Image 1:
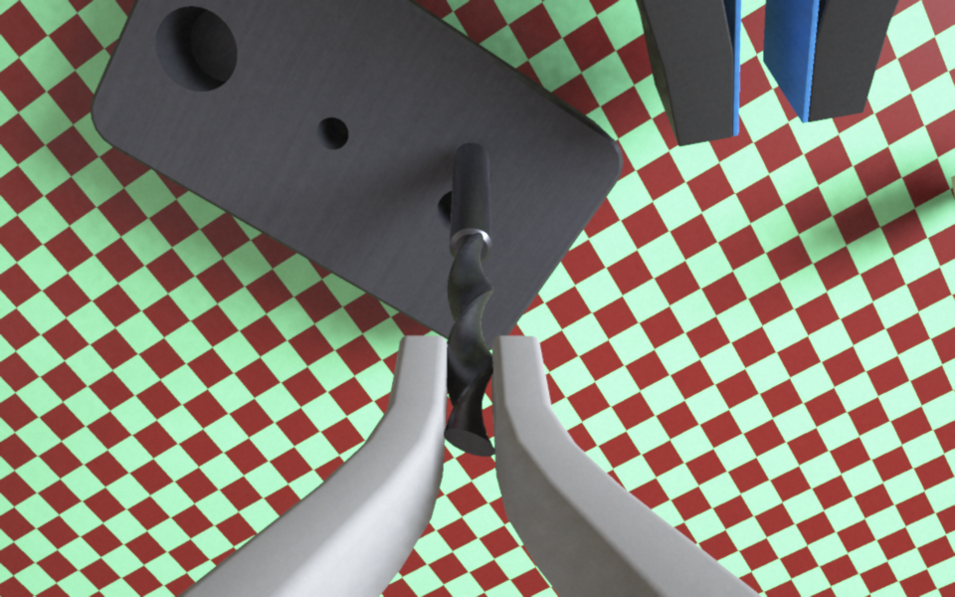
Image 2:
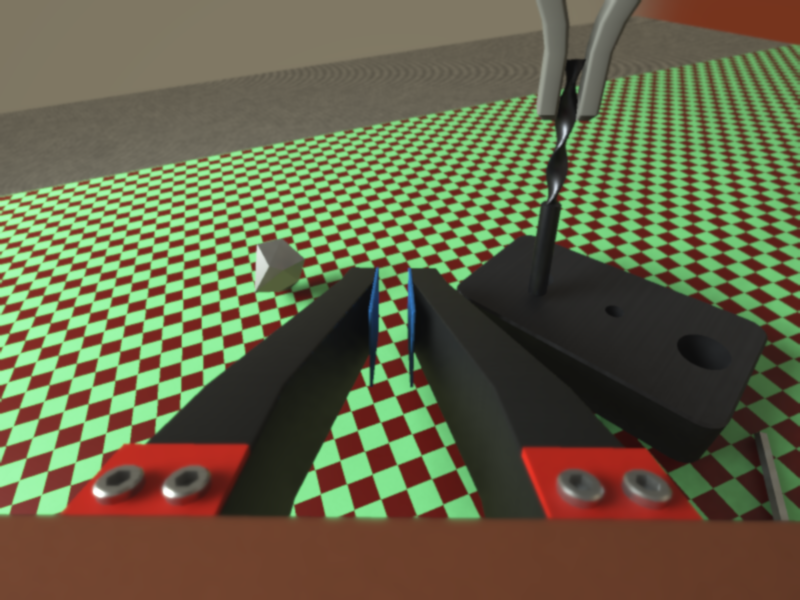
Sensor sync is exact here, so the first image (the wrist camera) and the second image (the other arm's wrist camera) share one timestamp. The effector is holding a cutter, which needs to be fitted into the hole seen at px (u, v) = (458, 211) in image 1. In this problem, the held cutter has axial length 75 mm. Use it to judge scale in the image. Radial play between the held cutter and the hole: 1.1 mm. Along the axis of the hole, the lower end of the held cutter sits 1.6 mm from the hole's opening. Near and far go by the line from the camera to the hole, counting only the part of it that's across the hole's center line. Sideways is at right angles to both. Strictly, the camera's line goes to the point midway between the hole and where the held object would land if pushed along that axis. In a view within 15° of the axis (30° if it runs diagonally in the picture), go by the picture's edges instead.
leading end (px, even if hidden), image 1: (471, 157)
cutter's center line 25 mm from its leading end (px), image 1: (470, 221)
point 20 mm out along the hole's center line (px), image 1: (457, 240)
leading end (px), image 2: (536, 293)
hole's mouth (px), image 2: (541, 278)
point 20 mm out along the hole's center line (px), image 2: (550, 235)
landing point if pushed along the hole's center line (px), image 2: (536, 296)
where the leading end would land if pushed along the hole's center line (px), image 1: (471, 156)
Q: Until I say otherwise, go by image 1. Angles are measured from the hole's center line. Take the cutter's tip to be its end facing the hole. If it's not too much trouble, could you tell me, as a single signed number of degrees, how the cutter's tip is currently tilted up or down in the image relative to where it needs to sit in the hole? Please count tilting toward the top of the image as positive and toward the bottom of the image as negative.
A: +14°
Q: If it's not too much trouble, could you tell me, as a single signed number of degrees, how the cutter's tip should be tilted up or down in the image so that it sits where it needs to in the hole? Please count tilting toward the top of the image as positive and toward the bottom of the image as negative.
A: -14°
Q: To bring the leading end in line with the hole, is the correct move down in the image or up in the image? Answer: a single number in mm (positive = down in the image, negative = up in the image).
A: 11
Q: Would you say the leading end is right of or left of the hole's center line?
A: right
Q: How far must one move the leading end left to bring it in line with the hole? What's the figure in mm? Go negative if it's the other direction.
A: 2
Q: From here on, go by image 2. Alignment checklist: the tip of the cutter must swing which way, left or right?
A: left
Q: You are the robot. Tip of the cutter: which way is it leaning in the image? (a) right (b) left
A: a
